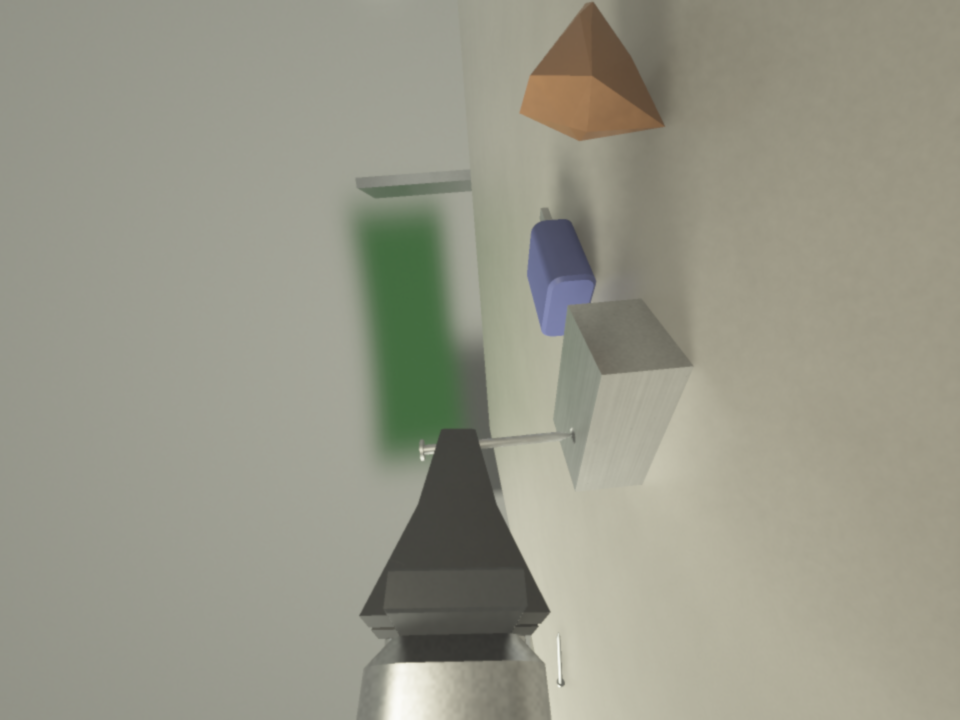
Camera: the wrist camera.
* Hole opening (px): (572, 435)
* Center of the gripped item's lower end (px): (572, 434)
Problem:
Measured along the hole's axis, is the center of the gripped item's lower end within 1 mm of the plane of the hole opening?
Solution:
Yes
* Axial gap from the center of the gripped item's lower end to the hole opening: 0.2 mm
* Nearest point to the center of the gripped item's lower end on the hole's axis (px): (572, 436)
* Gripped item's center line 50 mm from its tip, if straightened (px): (429, 449)
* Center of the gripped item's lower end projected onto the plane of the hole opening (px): (573, 434)
